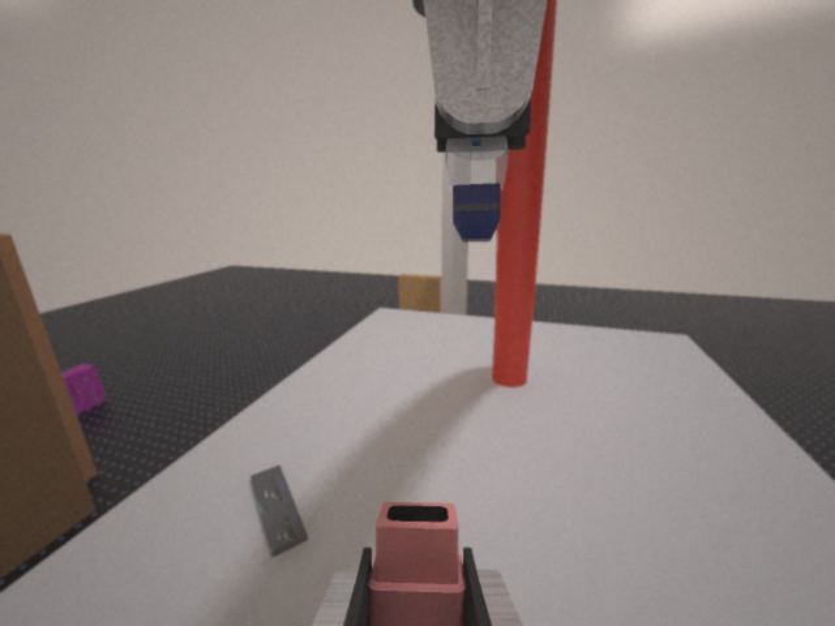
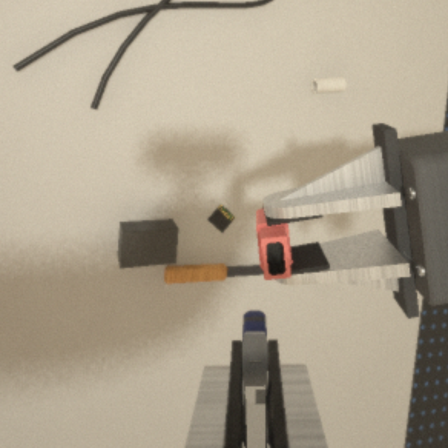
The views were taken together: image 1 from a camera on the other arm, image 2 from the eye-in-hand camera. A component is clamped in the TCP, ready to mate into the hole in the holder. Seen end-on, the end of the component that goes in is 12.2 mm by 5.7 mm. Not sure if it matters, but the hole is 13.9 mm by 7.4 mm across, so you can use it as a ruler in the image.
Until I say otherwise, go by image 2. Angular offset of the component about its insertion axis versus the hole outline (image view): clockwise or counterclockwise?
clockwise

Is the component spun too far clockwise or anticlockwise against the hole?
clockwise

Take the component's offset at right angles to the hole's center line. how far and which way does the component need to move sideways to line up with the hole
8.4 mm right

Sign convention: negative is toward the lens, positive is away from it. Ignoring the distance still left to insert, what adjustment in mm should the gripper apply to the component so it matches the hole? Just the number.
14.5

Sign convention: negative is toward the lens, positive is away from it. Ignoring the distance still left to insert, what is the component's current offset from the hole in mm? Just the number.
-14.5
